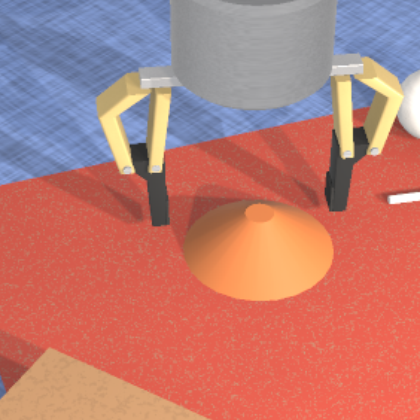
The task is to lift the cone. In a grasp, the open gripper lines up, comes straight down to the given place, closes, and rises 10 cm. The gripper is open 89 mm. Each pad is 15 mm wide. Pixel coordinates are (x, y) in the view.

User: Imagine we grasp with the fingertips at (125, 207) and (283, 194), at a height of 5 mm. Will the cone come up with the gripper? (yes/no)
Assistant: no
